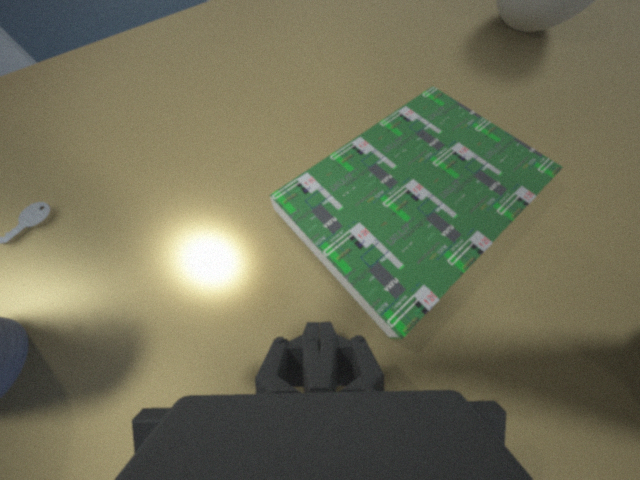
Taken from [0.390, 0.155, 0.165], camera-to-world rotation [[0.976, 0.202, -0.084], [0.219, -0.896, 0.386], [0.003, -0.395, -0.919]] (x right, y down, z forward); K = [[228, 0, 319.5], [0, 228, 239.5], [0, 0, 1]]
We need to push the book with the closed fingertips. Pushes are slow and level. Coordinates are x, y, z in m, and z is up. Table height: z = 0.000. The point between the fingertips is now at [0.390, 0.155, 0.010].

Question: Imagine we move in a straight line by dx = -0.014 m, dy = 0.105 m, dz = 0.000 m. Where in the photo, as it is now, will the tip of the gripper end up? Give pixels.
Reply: [331, 195]

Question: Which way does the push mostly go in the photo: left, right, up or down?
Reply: up

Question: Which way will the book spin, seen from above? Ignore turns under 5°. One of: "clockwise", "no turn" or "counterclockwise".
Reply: clockwise
